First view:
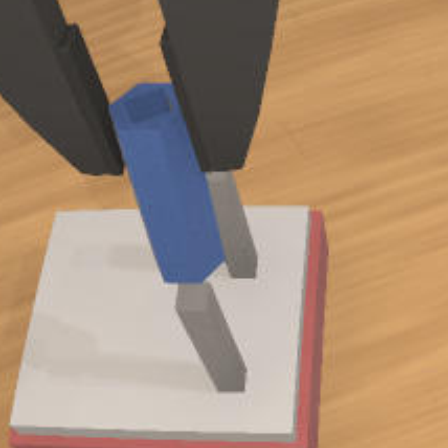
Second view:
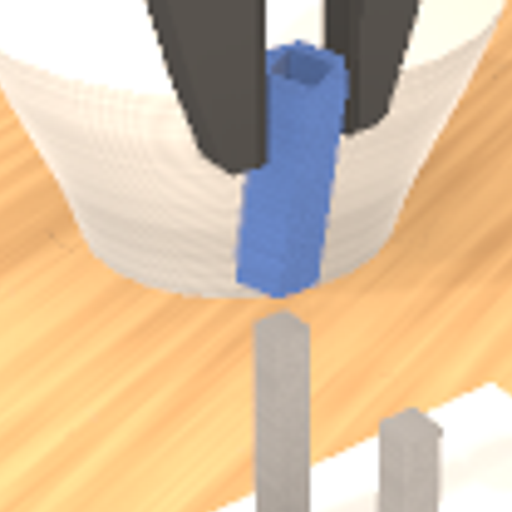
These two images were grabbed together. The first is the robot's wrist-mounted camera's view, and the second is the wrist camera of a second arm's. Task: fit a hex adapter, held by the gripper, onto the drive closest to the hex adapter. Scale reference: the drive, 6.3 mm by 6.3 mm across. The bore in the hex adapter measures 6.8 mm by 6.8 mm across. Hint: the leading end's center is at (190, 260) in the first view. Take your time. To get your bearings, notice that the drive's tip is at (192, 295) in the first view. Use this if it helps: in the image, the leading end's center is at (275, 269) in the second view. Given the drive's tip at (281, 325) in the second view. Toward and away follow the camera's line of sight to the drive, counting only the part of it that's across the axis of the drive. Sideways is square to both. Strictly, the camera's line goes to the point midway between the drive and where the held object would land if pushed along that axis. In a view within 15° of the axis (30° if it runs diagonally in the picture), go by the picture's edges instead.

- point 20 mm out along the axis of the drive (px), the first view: (166, 238)
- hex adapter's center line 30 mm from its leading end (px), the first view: (154, 130)
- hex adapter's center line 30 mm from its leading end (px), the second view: (298, 98)
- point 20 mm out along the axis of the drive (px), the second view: (281, 205)
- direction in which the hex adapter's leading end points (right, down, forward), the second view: [-0.13, 0.84, 0.53]
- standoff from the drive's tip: 11 mm
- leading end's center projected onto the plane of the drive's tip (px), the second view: (276, 333)
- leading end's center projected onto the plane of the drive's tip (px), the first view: (202, 289)
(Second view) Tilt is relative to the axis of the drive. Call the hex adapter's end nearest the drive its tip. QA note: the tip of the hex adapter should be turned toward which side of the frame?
Right
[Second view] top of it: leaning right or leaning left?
right
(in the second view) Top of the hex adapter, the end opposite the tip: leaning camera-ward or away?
Camera-ward
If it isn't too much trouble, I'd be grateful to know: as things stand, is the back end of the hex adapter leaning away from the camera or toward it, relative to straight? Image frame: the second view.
Toward
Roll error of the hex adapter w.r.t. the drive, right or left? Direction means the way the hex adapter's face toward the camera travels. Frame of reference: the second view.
right
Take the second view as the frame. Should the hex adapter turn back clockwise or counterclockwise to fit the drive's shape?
clockwise
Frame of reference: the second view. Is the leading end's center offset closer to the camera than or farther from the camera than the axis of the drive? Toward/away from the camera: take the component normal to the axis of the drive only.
closer
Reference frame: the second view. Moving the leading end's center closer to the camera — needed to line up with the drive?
no
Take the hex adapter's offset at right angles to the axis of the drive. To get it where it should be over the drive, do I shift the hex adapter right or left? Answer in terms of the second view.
right
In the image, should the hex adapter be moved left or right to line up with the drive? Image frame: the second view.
Right
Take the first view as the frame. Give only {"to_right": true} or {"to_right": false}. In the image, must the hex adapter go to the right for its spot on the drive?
{"to_right": false}
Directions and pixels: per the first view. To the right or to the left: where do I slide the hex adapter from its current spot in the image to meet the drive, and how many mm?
To the left, 2 mm
